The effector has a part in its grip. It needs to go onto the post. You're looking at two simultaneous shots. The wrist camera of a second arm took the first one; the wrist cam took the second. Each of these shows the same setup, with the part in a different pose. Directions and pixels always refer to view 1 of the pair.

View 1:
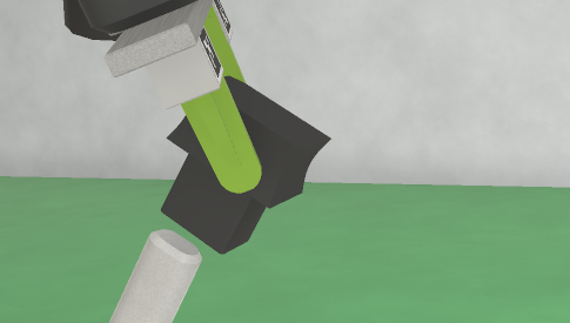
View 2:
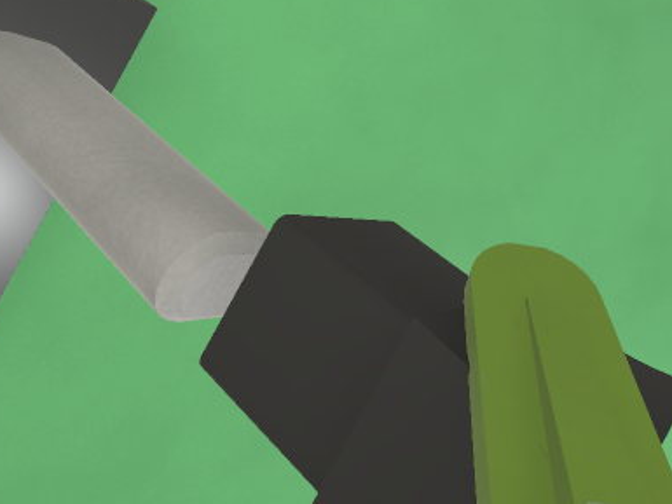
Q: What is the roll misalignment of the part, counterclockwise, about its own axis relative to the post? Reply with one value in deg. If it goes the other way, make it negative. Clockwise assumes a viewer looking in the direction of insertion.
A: 0
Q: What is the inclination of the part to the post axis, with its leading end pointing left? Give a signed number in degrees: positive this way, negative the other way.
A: 2
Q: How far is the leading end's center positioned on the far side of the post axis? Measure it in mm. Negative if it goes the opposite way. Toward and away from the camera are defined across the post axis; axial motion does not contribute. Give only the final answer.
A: 3.1
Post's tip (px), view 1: (178, 242)
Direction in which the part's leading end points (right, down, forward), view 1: [-0.46, 0.86, 0.24]

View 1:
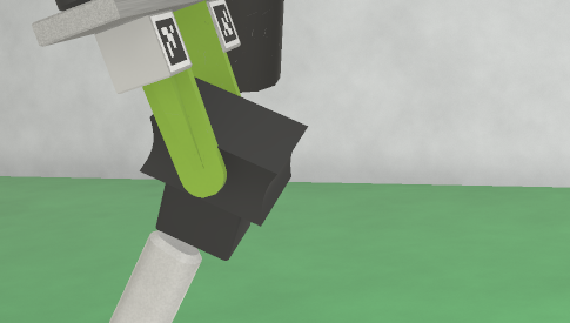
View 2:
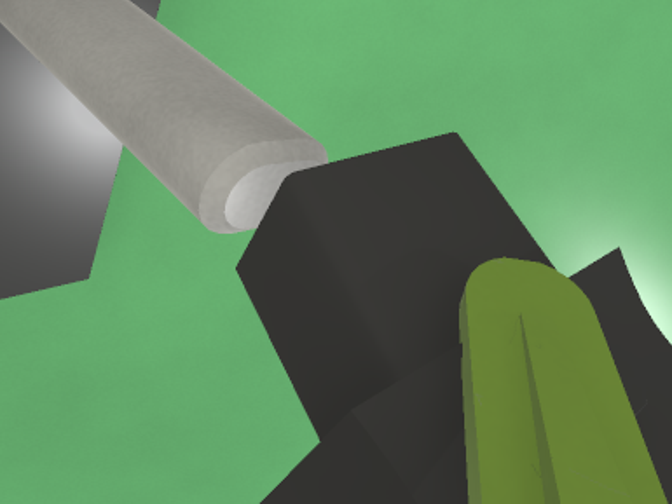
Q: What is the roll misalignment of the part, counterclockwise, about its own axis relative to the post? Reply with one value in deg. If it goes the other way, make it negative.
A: 11
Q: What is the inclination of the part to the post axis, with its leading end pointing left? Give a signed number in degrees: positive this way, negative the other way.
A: -8
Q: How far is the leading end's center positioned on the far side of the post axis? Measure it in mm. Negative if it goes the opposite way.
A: 1.7
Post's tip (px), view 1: (178, 242)
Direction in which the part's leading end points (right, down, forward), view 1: [-0.26, 0.79, 0.56]

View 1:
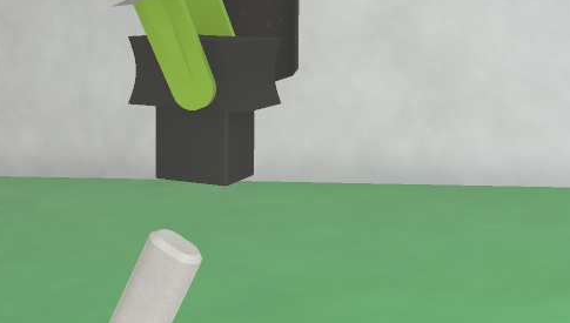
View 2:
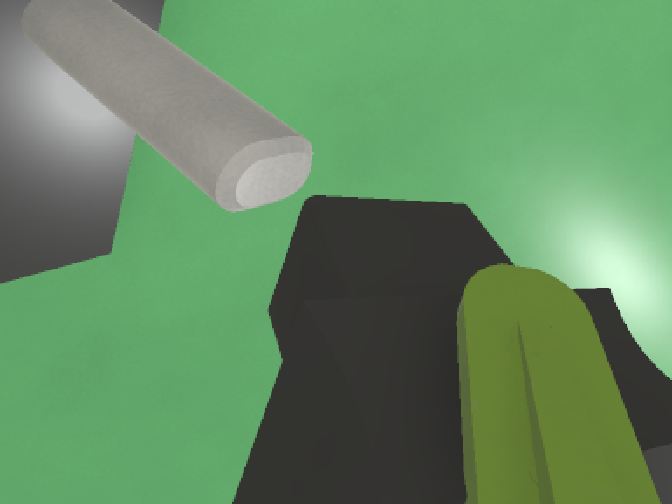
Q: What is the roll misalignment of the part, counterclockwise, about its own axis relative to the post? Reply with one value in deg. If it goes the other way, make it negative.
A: -1
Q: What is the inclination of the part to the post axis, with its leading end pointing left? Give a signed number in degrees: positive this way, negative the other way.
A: -24
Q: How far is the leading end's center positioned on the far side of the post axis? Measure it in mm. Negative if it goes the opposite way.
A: 1.5
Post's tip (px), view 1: (178, 242)
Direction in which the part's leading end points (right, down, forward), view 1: [-0.02, 0.99, 0.11]

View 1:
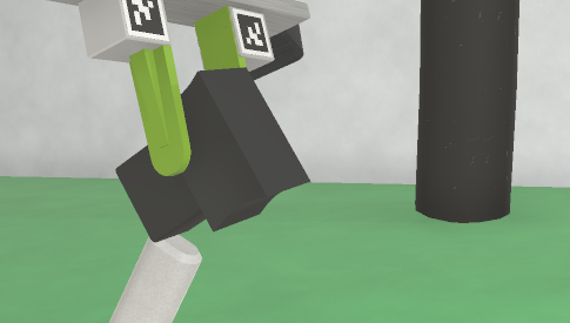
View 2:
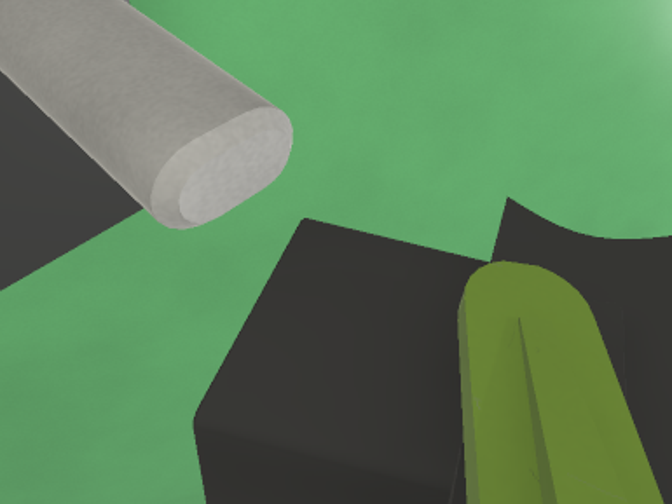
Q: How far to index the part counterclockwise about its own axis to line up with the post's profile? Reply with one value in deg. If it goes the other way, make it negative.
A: 4
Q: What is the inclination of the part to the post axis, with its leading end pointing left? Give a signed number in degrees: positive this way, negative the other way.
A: 25
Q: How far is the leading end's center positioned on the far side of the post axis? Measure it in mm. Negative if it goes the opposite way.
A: -8.0
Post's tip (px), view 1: (178, 242)
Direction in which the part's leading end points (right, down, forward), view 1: [-0.75, 0.52, 0.40]
